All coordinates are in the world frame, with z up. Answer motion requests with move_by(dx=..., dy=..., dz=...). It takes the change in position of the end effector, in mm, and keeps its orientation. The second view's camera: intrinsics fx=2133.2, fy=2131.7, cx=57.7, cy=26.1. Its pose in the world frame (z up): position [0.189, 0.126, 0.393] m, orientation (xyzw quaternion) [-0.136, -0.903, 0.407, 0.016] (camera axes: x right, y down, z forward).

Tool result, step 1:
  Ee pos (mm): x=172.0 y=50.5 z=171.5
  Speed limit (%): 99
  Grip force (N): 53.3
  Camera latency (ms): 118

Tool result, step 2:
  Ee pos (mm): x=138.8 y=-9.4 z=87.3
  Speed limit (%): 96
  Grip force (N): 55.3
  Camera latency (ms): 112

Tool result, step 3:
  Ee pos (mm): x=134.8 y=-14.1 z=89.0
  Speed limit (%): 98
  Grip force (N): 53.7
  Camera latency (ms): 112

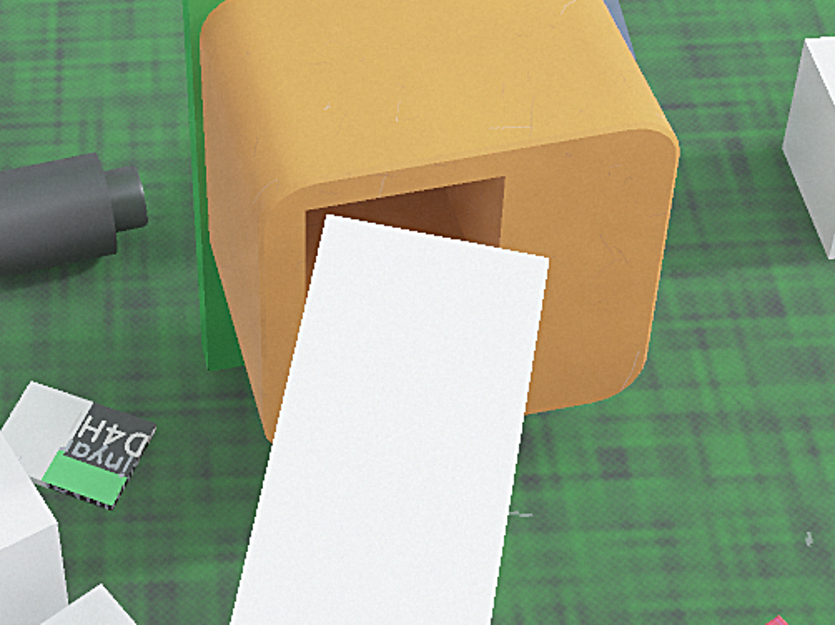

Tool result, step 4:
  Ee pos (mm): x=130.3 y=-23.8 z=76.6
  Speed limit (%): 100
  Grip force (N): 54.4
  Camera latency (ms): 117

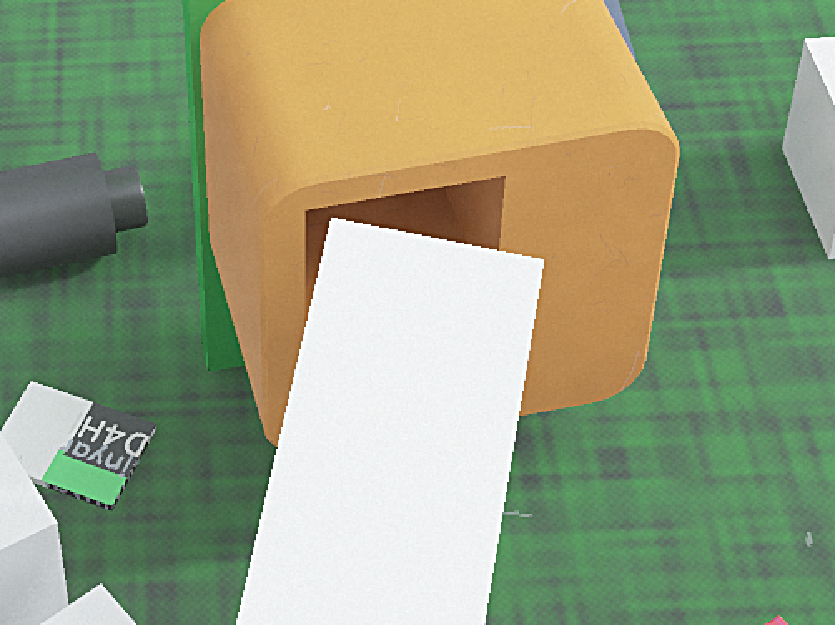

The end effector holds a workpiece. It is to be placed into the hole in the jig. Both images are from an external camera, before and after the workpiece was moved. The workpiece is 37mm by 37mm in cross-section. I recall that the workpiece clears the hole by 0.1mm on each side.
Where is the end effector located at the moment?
x=130.3 y=-23.8 z=76.6
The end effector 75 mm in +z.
move_by(dx=0.0, dy=0.0, dz=75.0)
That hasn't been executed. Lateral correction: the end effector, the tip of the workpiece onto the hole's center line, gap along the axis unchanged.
move_by(dx=1.2, dy=-0.1, dz=-5.1)
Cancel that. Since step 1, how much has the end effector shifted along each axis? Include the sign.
x=-41.7 y=-74.3 z=-94.9
